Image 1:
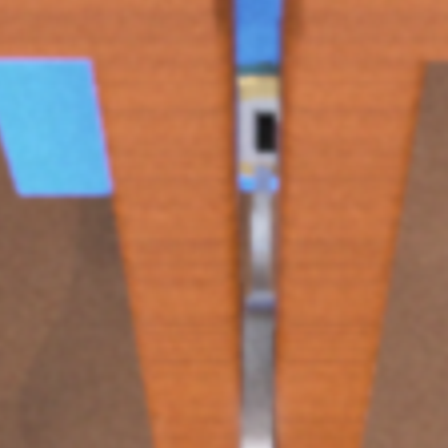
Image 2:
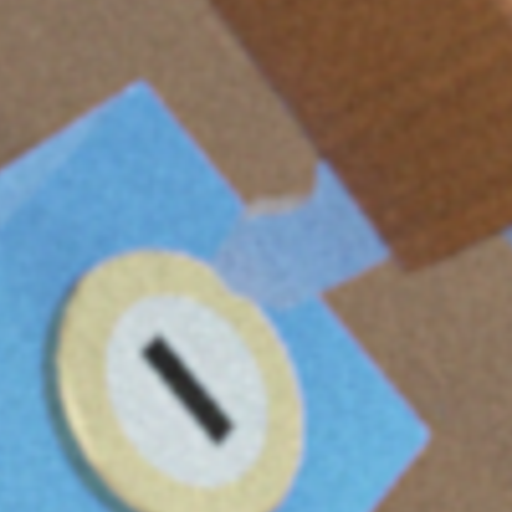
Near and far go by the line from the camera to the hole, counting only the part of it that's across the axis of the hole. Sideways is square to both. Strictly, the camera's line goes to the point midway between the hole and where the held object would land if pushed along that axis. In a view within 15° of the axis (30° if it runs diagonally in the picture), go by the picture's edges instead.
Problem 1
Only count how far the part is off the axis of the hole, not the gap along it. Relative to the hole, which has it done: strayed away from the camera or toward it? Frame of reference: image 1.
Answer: toward
